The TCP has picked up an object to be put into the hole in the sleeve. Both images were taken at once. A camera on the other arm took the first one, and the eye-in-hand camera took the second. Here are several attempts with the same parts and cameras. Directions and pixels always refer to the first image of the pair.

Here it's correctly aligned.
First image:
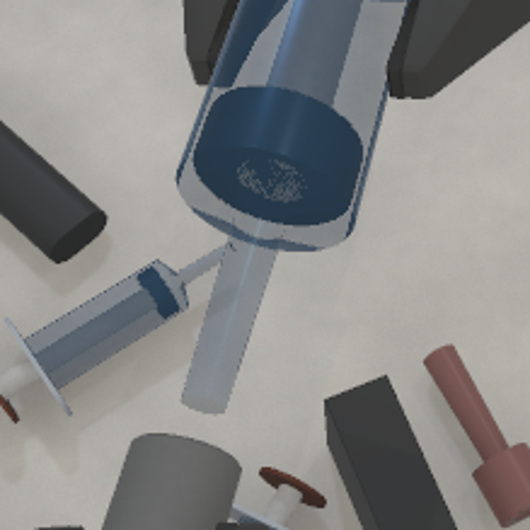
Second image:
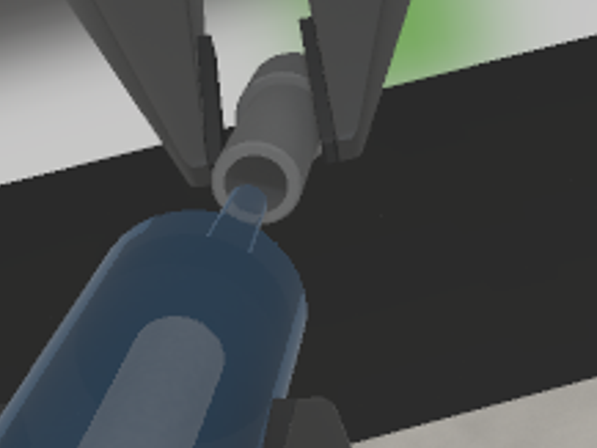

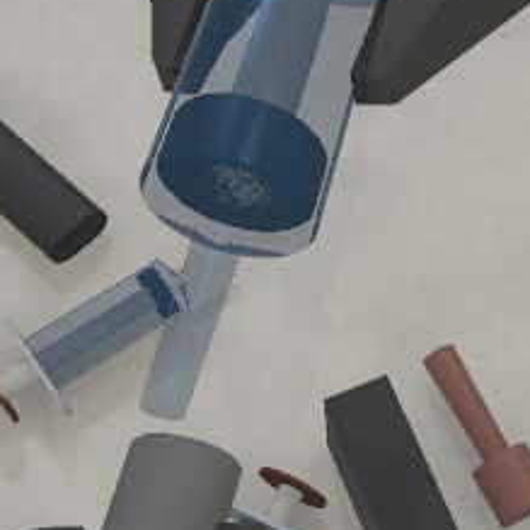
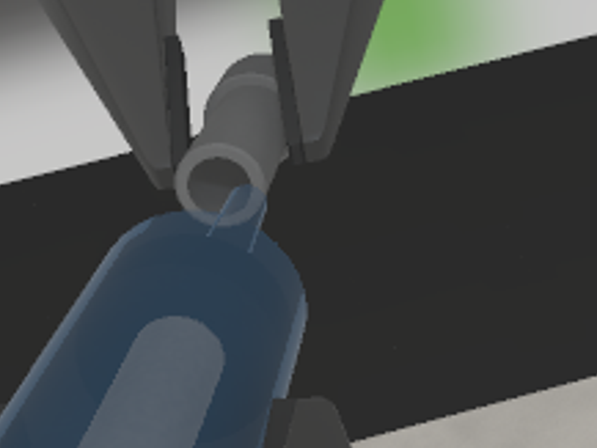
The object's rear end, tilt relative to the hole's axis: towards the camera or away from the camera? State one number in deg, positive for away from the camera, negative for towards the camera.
0
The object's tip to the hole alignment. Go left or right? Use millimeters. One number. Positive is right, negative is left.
3.6
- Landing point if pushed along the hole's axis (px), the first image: (149, 449)

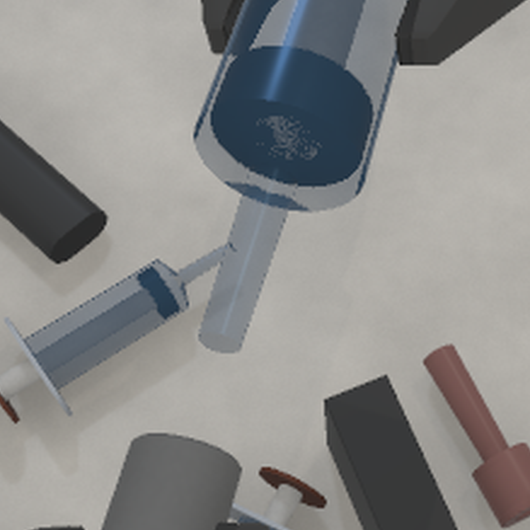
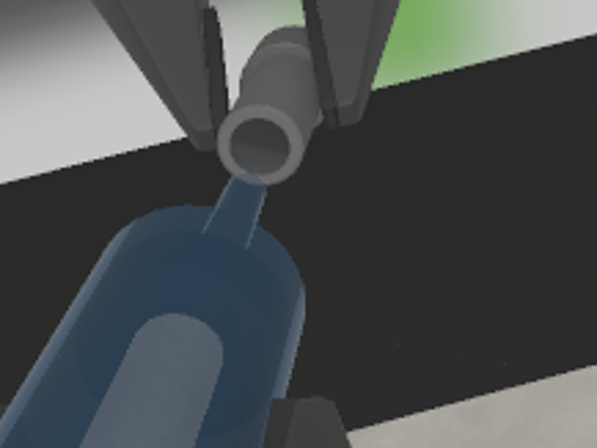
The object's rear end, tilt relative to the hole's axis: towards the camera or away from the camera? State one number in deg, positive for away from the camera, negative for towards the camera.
2
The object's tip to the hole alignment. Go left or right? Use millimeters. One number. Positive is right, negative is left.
0.3
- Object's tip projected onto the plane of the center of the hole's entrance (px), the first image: (184, 455)

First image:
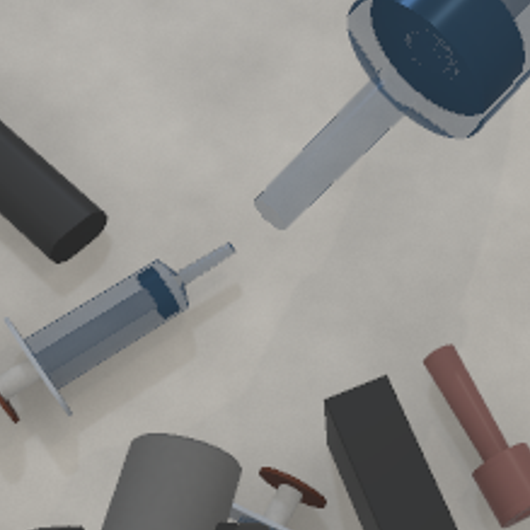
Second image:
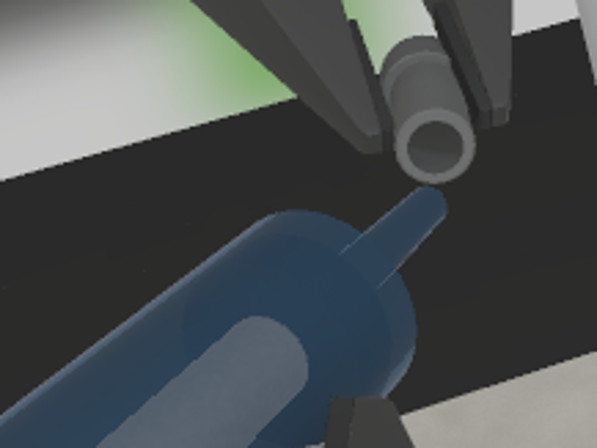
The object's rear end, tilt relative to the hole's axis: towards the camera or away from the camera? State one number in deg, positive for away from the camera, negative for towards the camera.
-11
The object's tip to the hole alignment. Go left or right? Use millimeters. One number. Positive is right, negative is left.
-0.7
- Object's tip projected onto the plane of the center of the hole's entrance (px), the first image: (199, 444)
